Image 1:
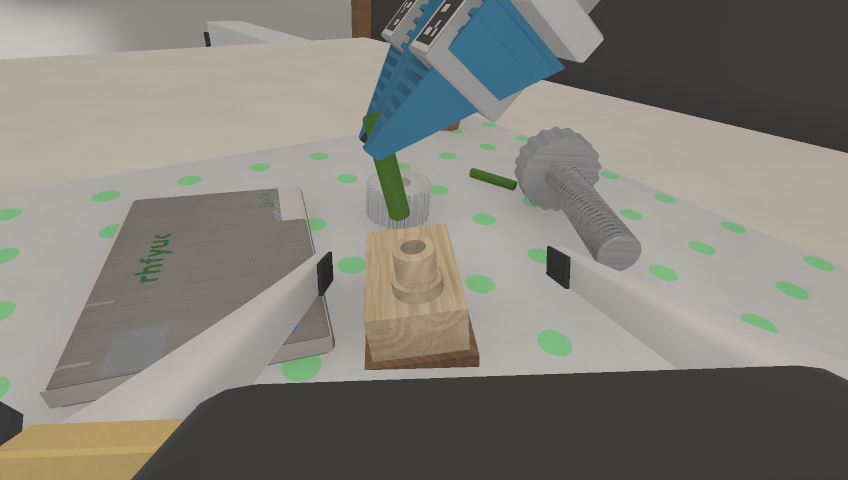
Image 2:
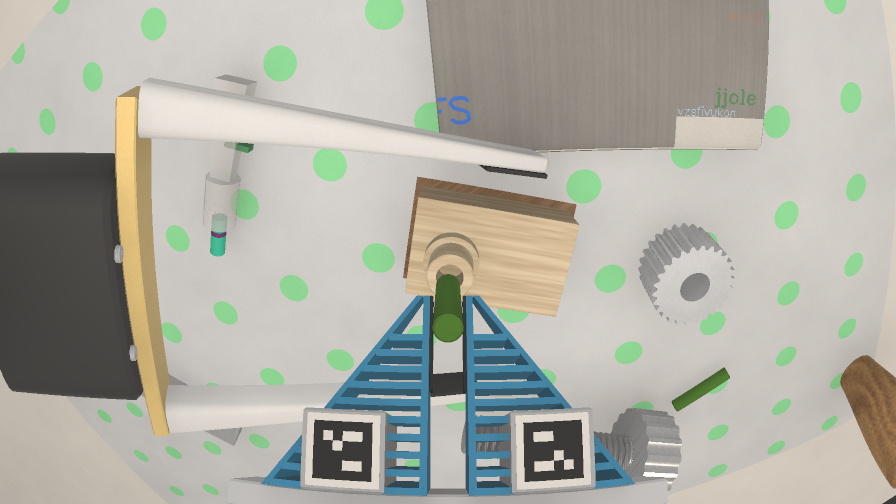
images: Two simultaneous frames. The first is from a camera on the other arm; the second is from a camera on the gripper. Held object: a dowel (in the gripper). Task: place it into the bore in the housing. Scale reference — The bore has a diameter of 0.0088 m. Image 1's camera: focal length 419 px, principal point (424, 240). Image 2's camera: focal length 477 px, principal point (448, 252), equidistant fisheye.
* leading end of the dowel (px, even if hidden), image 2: (448, 285)
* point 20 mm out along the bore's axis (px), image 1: (406, 195)
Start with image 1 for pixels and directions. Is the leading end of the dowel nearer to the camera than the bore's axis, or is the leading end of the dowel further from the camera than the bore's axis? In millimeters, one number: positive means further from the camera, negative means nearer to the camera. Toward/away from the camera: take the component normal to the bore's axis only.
-0.5
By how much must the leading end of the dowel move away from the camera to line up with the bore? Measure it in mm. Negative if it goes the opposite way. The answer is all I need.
0.5
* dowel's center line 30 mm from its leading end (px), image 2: (448, 323)
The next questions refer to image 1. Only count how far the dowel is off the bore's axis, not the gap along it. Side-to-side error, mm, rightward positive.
-2.9 mm
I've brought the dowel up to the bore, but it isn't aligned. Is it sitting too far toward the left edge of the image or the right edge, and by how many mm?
The left edge, 2.9 mm
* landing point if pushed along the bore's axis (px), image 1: (404, 248)
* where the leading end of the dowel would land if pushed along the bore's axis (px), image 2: (449, 268)
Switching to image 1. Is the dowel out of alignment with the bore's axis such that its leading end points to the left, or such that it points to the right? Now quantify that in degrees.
right, 6°
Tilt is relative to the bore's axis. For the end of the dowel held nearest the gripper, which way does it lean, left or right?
left
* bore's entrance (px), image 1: (413, 247)
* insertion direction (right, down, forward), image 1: [0.09, 0.83, 0.56]
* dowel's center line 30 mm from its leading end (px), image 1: (376, 127)
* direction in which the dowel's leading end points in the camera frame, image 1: [0.20, 0.82, 0.54]
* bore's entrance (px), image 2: (449, 277)
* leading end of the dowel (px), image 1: (400, 216)
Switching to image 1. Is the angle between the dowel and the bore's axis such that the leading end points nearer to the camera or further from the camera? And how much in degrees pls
nearer, 1°
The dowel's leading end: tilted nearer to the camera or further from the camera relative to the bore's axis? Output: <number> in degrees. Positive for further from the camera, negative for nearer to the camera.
-1
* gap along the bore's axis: 13.2 mm
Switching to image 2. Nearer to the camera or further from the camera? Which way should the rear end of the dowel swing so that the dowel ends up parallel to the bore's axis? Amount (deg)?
further, 6°
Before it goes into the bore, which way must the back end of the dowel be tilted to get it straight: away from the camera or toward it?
The back end must be tilted 6° away from the camera.
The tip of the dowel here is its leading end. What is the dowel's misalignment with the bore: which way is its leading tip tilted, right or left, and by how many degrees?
Left, 2 degrees
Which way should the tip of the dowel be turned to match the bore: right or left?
Right
